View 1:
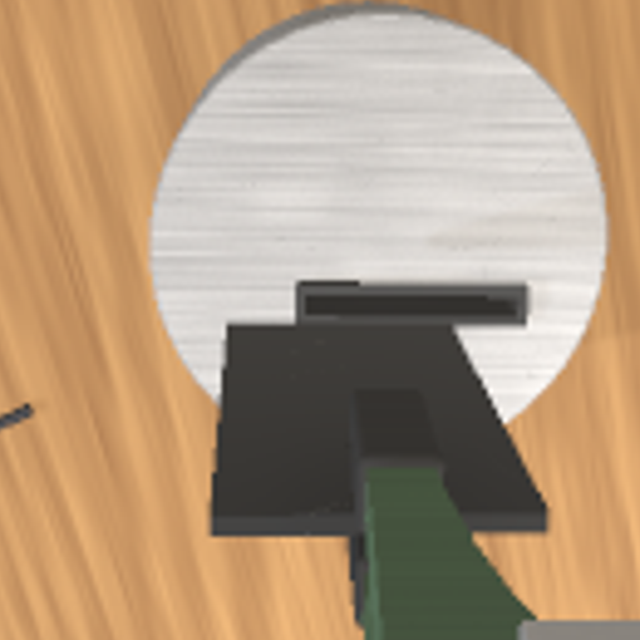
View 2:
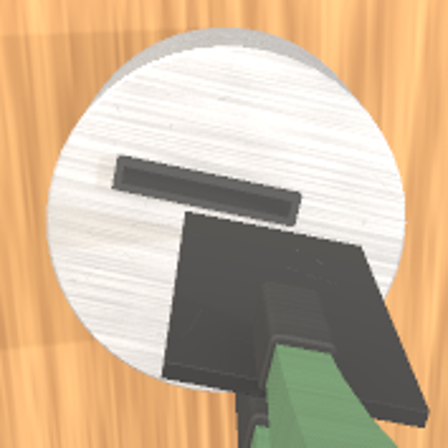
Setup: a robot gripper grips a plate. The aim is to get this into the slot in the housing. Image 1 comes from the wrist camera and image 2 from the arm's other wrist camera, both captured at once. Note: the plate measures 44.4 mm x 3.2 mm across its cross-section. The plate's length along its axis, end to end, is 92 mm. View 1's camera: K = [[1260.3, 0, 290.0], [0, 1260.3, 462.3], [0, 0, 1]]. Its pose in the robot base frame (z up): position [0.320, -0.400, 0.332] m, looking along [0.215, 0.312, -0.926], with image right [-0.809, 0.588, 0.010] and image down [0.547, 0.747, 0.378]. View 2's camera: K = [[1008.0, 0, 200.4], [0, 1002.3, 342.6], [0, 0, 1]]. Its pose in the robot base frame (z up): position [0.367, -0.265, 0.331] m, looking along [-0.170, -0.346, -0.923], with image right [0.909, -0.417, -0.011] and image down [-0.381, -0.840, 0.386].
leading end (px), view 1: (339, 330)
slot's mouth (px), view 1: (412, 306)
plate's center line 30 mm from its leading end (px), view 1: (348, 377)
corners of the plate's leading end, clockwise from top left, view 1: (226, 323), (451, 322), (450, 337), (227, 339)
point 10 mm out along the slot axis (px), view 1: (417, 319)
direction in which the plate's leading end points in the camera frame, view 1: [-0.02, -0.37, 0.93]
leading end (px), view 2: (272, 234)
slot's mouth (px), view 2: (207, 192)
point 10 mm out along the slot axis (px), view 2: (206, 201)
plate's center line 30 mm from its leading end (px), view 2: (278, 273)
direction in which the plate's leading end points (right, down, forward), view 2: [0.02, -0.39, 0.92]
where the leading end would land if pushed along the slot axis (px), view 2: (267, 209)
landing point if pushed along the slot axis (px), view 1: (334, 300)
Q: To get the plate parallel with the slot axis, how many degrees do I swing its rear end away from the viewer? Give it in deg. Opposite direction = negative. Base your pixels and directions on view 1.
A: 0
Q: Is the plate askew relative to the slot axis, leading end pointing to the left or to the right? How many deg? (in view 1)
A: left, 1°
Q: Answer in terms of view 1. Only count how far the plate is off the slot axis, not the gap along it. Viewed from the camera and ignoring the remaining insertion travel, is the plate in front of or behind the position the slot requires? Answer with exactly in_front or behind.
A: in_front
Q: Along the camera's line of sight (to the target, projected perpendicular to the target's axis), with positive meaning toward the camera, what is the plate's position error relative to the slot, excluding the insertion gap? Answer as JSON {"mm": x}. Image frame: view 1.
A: {"mm": 6.1}
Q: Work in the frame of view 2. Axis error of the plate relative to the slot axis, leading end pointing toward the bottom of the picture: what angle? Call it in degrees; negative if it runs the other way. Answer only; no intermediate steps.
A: 0
